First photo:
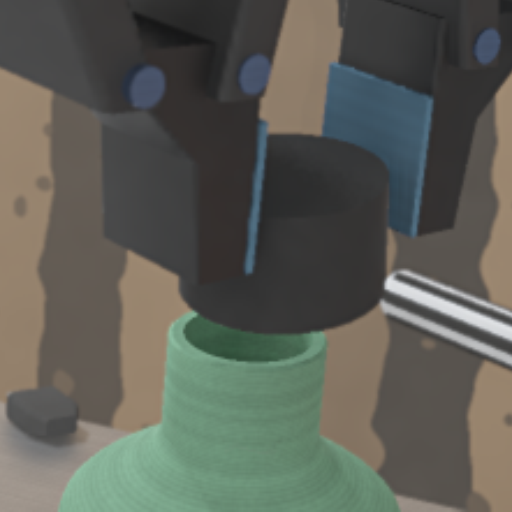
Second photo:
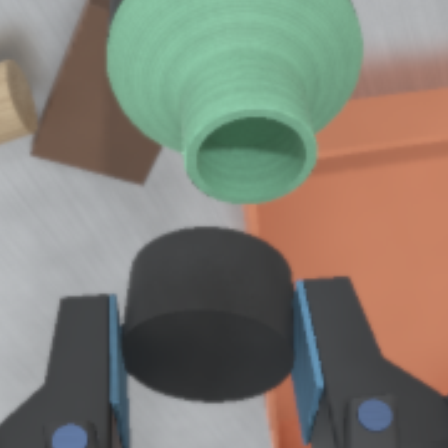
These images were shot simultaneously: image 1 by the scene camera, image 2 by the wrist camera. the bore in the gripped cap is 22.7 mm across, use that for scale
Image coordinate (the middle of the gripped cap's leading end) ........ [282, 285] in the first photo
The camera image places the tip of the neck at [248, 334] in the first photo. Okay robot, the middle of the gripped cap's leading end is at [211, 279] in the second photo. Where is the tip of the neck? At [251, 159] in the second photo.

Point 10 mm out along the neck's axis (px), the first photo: [254, 265]
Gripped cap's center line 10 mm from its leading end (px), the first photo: [283, 213]
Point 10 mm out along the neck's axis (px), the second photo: [257, 203]
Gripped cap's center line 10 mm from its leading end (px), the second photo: [208, 330]
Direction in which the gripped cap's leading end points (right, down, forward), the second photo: [0.06, -0.80, 0.59]
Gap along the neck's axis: 13 mm
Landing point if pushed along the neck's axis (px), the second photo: [206, 218]
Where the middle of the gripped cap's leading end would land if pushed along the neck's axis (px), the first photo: [273, 383]
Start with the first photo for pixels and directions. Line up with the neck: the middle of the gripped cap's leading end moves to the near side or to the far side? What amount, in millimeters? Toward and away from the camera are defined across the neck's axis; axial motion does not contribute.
15 mm to the far side
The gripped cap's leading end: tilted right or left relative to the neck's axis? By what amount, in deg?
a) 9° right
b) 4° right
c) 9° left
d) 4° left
b
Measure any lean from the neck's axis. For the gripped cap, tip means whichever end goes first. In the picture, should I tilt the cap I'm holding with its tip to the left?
Yes
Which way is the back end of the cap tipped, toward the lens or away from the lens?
Toward the lens
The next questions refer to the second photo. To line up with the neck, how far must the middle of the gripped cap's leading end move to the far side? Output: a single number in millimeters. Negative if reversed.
-13
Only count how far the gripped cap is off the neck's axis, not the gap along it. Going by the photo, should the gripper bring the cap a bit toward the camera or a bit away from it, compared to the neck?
A bit toward the camera, 13 mm.
